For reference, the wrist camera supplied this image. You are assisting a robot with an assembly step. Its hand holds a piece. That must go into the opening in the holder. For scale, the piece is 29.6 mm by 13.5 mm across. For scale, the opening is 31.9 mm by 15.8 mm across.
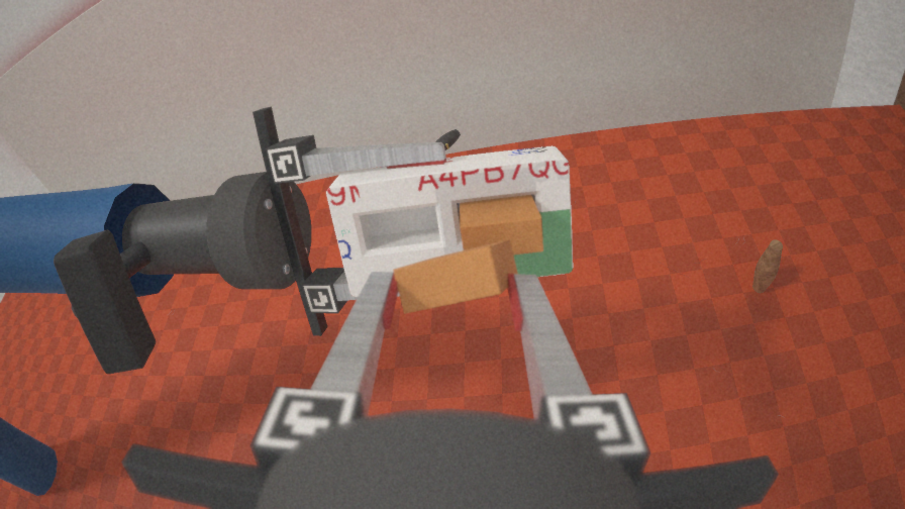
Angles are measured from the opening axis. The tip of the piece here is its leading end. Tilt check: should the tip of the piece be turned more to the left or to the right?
left
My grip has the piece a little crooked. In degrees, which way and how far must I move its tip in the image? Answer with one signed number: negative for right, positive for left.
16°
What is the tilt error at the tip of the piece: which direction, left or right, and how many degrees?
Right, 16°
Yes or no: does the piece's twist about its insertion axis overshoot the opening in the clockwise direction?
No
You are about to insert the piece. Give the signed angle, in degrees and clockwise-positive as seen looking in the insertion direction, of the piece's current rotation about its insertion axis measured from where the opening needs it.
-9°
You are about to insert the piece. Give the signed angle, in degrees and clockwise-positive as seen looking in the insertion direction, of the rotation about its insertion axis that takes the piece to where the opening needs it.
+9°
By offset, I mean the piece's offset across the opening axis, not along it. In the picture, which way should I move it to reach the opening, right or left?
left
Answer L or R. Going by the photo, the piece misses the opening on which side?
R
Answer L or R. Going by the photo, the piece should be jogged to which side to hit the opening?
L
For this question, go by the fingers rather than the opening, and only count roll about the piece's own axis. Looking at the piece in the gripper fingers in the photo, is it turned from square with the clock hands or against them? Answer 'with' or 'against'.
against
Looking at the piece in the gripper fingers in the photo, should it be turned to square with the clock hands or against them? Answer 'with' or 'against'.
with
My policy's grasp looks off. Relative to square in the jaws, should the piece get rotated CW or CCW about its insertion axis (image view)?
CW
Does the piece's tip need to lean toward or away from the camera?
It needs to lean toward the camera.
